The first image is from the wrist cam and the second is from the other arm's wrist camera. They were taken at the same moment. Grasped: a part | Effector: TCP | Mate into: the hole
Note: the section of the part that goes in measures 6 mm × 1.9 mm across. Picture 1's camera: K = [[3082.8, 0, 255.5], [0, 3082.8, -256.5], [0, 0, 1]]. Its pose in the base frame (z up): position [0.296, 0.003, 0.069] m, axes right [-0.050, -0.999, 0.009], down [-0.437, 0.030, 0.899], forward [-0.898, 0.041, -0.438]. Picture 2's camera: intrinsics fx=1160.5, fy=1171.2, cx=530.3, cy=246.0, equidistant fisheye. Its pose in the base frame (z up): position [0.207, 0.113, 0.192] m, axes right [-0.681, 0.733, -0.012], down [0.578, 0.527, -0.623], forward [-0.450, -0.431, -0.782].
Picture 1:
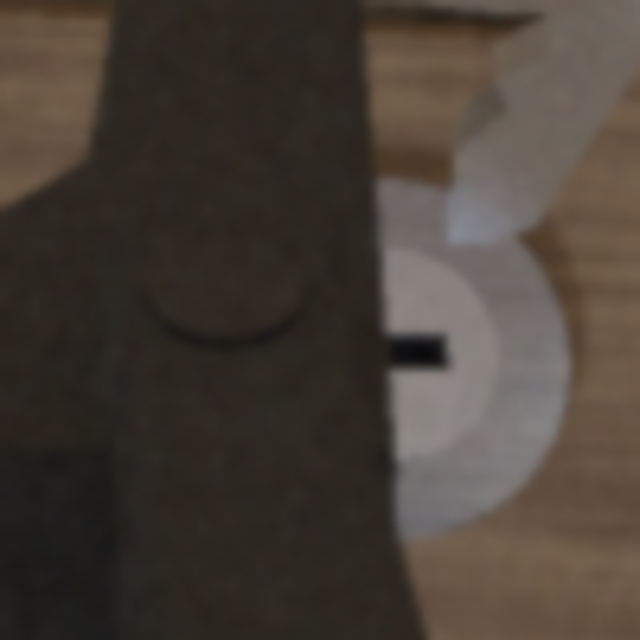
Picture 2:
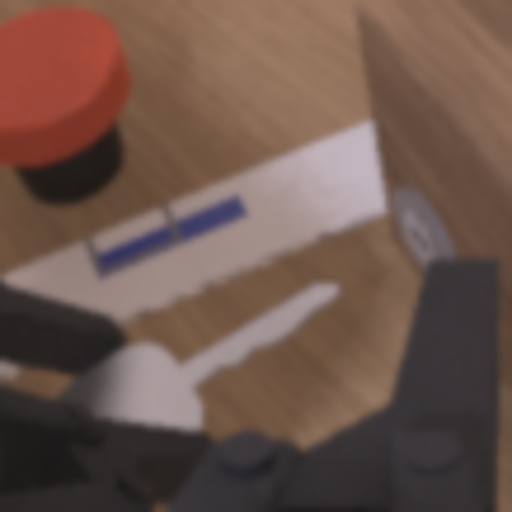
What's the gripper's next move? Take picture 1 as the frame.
Tilt the part's back end 2 degrees to the right, pivoting on its tip. Move the part 1.9 mm toward the bottom of the picture. Then push it straight in.

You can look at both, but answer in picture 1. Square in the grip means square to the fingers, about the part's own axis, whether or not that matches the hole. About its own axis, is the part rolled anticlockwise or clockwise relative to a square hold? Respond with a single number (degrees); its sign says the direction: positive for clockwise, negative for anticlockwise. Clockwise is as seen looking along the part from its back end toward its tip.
0
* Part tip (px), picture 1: [465, 225]
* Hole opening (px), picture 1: [395, 351]
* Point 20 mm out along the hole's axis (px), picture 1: [476, 250]
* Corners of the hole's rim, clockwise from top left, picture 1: [340, 329], [448, 333], [450, 372], [340, 368]
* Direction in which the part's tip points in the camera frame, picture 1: [-0.13, 0.45, 0.88]
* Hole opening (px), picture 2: [420, 239]
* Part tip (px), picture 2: [337, 290]
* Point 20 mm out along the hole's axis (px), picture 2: [327, 289]
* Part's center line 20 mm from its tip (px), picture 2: [245, 346]
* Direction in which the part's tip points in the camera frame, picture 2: [0.80, -0.49, 0.35]
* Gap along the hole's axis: 18.1 mm
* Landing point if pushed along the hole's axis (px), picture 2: [421, 246]
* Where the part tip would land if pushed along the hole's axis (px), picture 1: [392, 318]

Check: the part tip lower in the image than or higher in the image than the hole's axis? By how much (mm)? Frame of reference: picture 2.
1.2 mm lower

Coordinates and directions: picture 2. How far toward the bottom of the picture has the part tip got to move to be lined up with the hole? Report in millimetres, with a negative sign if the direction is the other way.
-1.2

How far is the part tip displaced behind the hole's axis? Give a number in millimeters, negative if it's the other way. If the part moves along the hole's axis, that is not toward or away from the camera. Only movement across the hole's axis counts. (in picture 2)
+1.5
